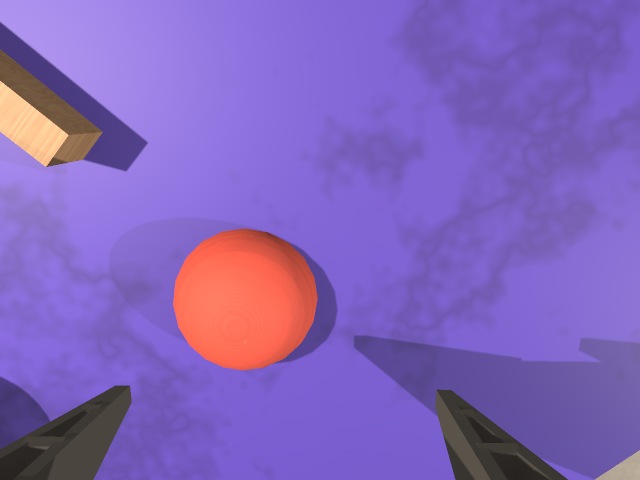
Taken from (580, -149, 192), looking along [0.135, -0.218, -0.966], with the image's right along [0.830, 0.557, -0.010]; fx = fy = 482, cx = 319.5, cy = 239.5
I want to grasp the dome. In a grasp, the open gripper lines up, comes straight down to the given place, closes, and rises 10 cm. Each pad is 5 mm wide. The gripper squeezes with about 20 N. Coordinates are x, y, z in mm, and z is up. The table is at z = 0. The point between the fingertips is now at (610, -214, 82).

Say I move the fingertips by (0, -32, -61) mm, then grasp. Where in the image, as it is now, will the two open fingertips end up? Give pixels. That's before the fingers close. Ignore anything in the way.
(151, 366) and (350, 369)

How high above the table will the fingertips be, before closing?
21 mm

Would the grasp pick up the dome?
No

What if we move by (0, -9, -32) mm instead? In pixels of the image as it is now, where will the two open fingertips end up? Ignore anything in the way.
(155, 358) and (396, 361)

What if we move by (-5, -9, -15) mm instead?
(121, 376) and (391, 380)

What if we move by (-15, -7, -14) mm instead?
(91, 356) and (367, 360)

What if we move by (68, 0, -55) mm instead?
(339, 401) and (543, 403)

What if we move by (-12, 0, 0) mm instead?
(87, 369) and (396, 373)

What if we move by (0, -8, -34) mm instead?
(160, 352) and (398, 355)

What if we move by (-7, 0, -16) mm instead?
(130, 351) and (403, 354)
